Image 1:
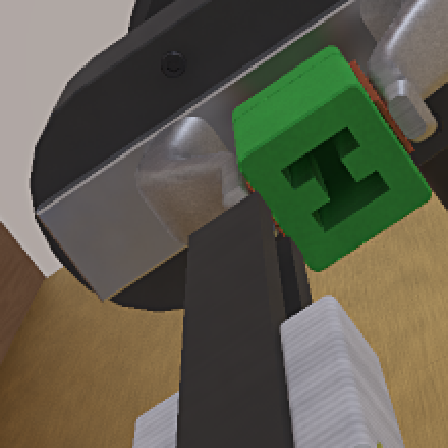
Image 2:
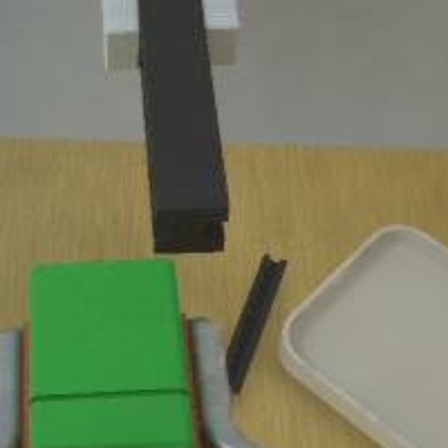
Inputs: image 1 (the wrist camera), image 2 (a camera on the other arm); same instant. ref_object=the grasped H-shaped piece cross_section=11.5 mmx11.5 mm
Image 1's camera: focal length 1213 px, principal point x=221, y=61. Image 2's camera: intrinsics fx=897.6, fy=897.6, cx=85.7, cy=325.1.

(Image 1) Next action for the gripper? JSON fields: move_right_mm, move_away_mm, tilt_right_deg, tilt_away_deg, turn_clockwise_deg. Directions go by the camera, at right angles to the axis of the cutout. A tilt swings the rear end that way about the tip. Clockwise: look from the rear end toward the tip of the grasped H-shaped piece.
{"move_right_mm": 14.6, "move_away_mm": -2.7, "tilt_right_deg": 1, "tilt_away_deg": 0, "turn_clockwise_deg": 0}
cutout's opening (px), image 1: x=335, y=179
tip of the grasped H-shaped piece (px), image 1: x=246, y=245
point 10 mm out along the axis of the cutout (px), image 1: x=343, y=201
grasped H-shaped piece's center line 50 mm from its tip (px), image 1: x=258, y=422
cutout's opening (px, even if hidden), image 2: x=103, y=300
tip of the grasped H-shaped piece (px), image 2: x=190, y=231
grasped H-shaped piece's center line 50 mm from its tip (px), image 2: x=169, y=25
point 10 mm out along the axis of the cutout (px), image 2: x=100, y=250
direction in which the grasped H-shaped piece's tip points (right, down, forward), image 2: [0.02, 0.84, -0.54]
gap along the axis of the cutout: 1.07 cm
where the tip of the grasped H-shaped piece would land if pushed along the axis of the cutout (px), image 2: x=197, y=286
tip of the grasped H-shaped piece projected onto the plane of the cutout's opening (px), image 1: x=243, y=220
